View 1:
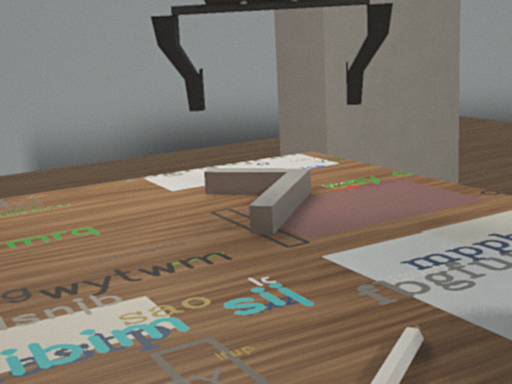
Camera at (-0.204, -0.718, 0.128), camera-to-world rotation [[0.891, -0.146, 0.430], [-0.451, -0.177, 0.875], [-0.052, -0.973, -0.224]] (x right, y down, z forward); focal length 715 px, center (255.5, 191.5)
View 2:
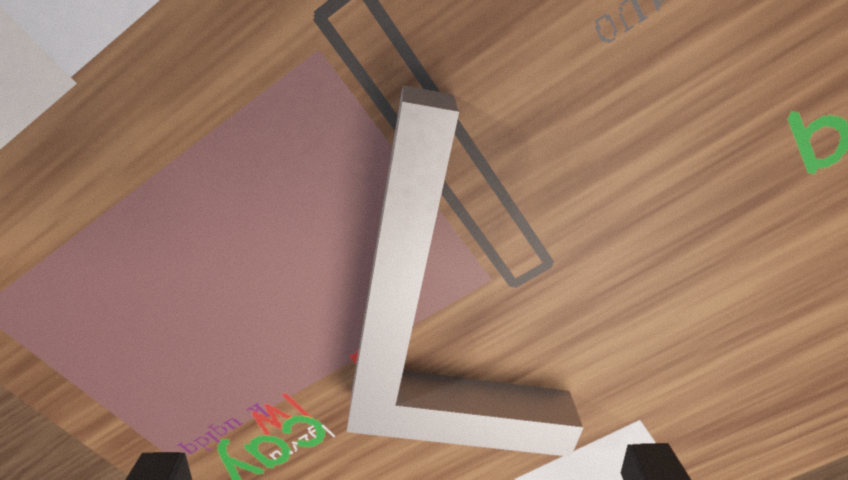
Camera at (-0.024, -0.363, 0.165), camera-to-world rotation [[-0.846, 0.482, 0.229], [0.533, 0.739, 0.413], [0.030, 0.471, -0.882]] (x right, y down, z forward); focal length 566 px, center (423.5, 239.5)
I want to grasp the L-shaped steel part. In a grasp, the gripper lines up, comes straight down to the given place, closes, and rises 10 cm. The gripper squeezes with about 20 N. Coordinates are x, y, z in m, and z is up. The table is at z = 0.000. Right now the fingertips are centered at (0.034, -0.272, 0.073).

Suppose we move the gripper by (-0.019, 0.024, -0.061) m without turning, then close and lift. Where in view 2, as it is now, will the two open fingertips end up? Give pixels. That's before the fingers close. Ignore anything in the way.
(343, 334) and (640, 331)

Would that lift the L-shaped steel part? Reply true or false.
true

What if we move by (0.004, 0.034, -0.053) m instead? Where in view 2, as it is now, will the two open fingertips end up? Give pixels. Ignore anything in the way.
(303, 399) and (598, 394)

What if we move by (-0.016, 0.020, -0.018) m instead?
(310, 431) and (684, 425)

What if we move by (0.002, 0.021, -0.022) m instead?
(260, 447) and (616, 440)
